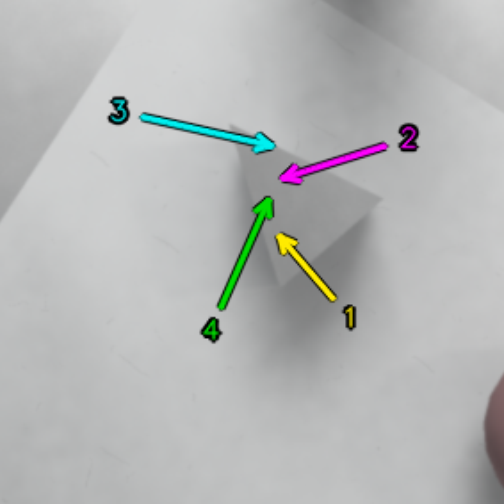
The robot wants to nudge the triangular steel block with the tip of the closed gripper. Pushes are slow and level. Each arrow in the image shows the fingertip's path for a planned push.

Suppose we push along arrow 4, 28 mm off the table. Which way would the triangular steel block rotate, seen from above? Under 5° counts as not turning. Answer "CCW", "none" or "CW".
CW

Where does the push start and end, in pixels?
From (221, 307) to (268, 200)
